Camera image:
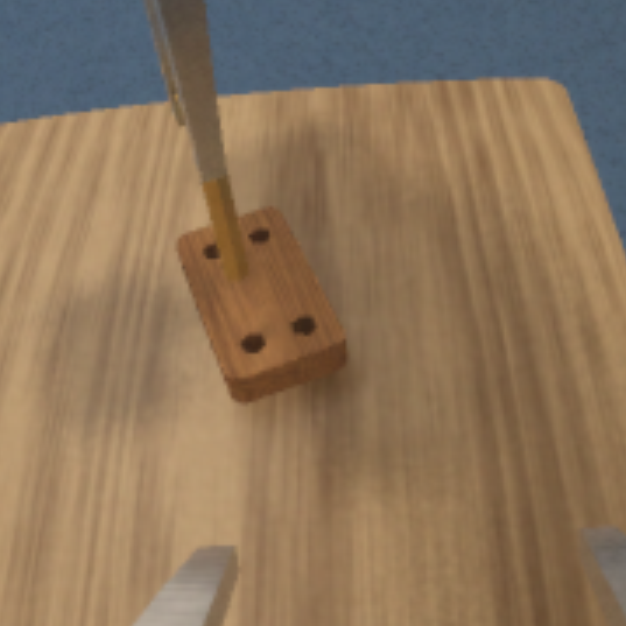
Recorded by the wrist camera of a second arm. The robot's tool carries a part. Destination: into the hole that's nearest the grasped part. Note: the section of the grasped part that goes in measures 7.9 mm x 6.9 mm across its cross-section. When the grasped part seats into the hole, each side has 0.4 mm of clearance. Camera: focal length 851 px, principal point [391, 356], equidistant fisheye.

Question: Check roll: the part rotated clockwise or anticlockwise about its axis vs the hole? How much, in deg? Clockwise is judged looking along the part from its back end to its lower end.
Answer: Unclear from this view: probably between 19 degrees clockwise and 25 degrees anticlockwise. I'd look again from closer, or from another side.

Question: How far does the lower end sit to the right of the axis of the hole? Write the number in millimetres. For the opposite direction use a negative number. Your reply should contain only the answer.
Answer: 0

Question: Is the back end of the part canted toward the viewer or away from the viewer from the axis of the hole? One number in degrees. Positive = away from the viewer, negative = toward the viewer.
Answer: 0
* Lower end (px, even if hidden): [236, 273]
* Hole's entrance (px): [253, 343]
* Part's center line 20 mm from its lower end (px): [224, 223]
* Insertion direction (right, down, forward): [0.03, 0.63, 0.78]
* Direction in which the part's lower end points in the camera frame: [0.04, 0.63, 0.78]
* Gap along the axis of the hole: 31 mm
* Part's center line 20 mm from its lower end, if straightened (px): [225, 223]
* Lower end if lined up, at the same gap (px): [236, 274]
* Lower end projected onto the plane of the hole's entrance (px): [253, 342]
